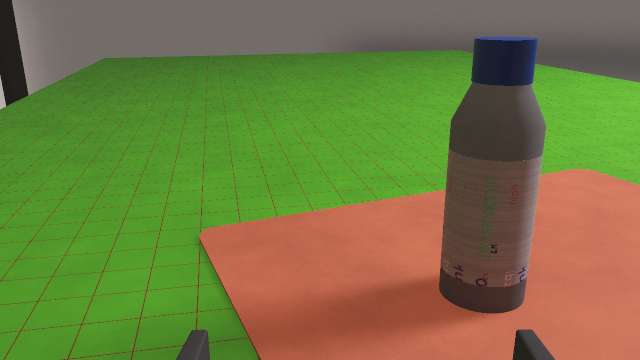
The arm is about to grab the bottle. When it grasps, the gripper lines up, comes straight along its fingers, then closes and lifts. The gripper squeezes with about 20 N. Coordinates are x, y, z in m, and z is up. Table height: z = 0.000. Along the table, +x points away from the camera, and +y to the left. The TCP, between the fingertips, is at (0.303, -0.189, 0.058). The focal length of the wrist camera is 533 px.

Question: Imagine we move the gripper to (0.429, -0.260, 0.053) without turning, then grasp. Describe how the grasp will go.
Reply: It's held firmly, and lifts cleanly.

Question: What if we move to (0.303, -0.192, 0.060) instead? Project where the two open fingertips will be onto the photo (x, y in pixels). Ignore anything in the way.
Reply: (219, 341) and (525, 340)

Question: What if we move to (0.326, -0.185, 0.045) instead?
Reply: (213, 336) and (471, 336)
